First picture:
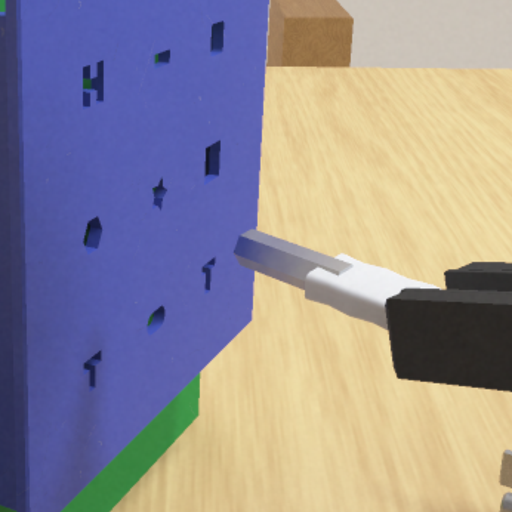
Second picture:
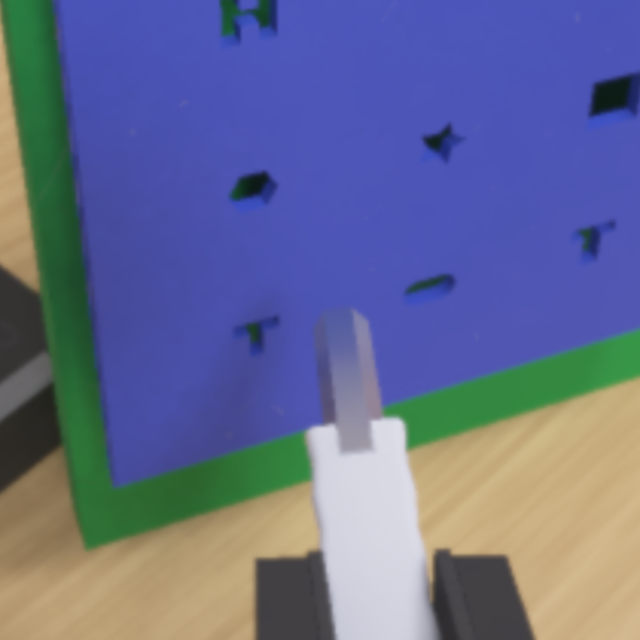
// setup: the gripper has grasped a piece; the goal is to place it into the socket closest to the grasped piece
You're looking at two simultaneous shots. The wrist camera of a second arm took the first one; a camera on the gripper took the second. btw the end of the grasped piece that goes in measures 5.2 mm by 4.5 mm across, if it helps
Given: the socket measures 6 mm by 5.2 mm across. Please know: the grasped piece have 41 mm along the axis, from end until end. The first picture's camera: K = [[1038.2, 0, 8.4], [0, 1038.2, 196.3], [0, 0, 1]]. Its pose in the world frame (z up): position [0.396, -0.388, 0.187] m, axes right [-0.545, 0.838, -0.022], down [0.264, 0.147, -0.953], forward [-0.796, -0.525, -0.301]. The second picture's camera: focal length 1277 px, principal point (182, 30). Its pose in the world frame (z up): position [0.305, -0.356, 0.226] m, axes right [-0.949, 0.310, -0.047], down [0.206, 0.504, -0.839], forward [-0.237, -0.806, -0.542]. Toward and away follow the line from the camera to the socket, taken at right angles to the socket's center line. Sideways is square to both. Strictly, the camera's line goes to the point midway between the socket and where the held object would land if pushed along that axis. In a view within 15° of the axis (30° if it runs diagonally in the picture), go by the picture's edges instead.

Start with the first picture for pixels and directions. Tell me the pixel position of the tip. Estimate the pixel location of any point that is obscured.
(245, 246)

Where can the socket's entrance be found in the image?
(92, 235)

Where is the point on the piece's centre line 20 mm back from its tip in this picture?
(376, 295)

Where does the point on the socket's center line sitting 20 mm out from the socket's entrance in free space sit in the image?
(220, 259)

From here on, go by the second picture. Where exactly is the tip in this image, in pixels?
(339, 323)

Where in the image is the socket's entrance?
(253, 192)

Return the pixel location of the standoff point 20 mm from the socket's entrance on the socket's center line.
(326, 316)

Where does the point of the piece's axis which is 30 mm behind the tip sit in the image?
(381, 631)

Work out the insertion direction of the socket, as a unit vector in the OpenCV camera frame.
[-0.31, -0.50, 0.81]

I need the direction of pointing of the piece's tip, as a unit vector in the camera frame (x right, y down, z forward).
[0.00, -0.58, 0.82]

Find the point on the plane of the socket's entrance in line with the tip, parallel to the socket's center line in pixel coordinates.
(251, 173)

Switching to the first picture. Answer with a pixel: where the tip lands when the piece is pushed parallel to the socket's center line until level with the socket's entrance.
(92, 219)

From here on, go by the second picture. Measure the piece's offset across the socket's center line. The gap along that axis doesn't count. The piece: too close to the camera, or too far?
Too close

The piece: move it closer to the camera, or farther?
Farther

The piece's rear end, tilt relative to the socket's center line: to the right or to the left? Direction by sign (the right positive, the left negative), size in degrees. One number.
-18

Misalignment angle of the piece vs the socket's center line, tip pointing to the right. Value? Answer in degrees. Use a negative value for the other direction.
+18

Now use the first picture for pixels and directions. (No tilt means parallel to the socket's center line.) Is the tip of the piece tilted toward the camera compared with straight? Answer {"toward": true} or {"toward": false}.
{"toward": false}

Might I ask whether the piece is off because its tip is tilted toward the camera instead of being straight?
No
